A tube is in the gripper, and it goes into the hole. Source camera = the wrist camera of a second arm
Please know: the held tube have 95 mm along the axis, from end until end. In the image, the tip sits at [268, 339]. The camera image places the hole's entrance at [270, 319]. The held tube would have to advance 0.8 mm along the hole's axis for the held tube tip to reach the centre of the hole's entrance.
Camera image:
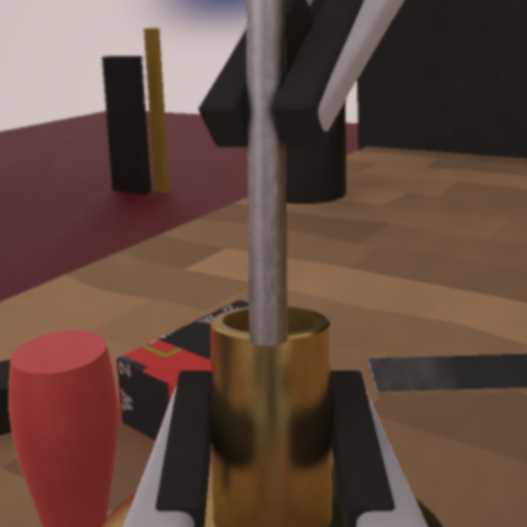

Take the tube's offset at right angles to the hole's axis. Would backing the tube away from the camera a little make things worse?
No
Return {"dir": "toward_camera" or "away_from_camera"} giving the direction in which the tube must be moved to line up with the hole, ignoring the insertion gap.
{"dir": "away_from_camera"}
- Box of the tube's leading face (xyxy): [249, 334, 287, 345]
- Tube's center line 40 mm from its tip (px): [266, 50]
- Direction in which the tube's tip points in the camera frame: [0.01, 1.00, 0.02]
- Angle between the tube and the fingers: 48.3 degrees
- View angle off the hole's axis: 74.9 degrees
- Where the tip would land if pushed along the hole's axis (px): [268, 345]
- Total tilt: 0.0 degrees
